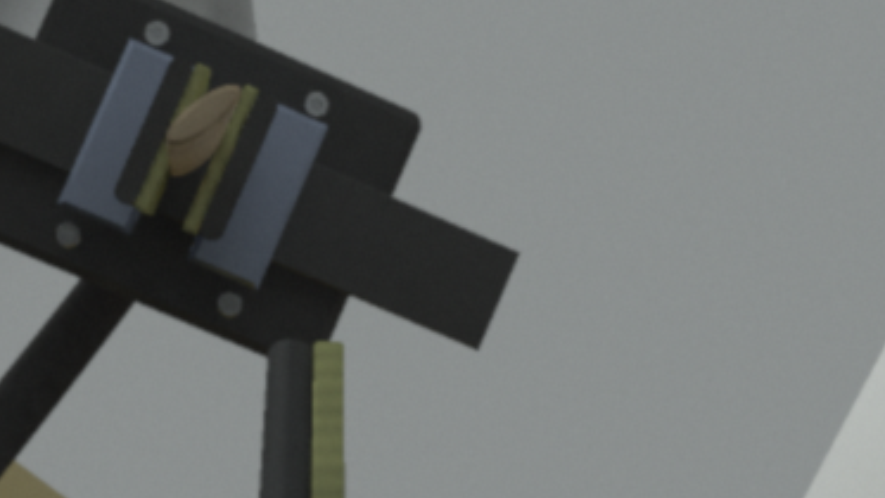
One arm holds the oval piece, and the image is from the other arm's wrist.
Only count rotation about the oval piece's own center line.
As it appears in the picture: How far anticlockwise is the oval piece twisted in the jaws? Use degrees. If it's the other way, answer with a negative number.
-29
